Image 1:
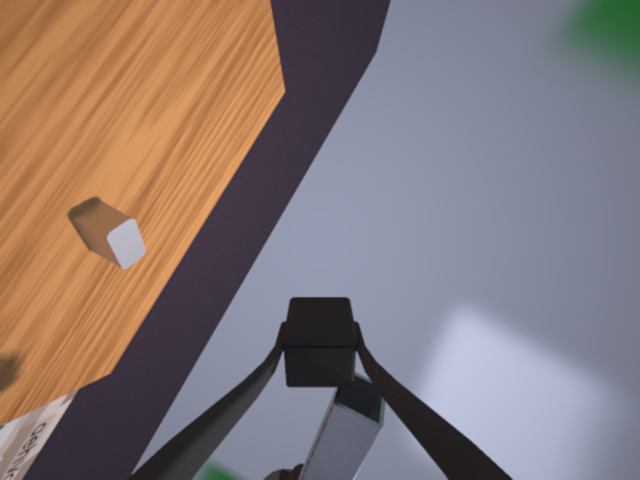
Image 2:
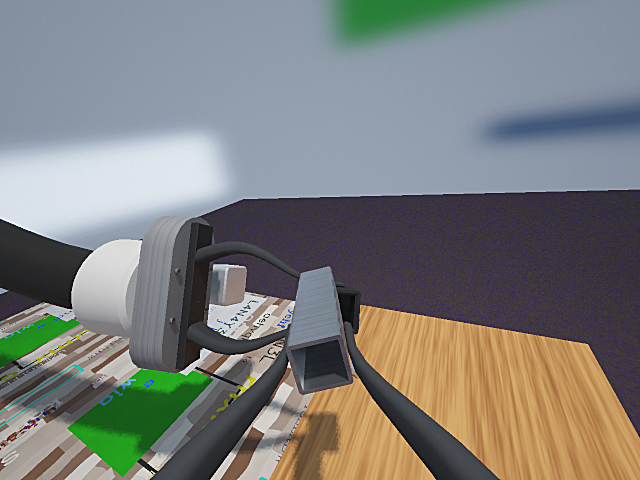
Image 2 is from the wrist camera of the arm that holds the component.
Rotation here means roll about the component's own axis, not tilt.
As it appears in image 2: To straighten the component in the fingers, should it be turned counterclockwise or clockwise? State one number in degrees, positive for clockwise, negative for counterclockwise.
13
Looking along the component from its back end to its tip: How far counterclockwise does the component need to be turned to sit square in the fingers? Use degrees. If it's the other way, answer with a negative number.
-13
